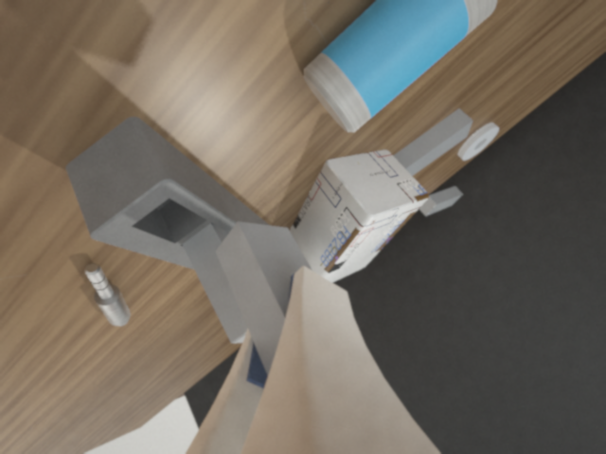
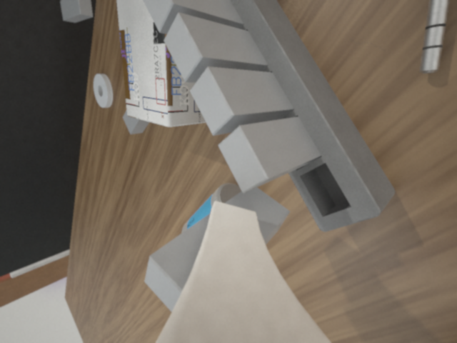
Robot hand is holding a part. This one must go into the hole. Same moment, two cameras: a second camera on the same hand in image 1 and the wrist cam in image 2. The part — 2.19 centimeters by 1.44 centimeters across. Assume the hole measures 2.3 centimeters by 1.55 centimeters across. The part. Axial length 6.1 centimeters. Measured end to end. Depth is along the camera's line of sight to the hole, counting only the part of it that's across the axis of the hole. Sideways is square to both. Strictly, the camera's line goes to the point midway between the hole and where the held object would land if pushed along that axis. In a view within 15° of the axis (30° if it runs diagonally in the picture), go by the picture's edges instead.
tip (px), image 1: (252, 237)
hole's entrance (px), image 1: (172, 222)
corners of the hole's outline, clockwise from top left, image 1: (131, 226), (169, 198), (207, 220), (175, 243)
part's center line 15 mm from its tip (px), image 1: (270, 273)
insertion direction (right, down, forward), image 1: [-0.53, -0.76, 0.38]
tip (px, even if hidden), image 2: (265, 207)
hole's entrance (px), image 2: (324, 190)
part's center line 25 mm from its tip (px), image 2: (236, 233)
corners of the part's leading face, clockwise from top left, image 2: (253, 184), (289, 210), (277, 229), (244, 203)
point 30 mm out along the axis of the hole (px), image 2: (293, 211)
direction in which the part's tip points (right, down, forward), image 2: [0.59, -0.33, 0.74]
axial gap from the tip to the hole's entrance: 20 mm
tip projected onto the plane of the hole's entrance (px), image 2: (286, 194)
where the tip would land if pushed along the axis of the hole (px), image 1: (226, 195)
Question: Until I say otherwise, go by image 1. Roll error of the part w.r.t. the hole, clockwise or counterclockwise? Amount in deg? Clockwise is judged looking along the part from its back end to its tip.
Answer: 27.0° counterclockwise
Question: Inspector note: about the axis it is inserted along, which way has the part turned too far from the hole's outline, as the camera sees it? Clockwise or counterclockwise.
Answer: counterclockwise
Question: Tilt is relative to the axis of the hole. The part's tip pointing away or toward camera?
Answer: away
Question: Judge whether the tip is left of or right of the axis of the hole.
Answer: right
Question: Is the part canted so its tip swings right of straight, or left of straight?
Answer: Right
